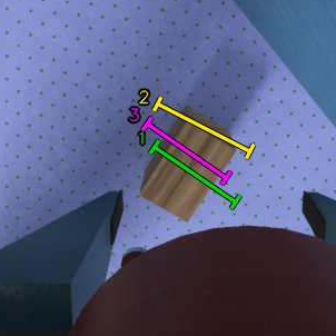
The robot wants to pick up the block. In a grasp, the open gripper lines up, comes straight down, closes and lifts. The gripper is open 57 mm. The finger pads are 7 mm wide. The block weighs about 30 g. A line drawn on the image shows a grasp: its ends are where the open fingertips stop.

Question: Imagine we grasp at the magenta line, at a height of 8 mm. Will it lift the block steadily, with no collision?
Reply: Yes
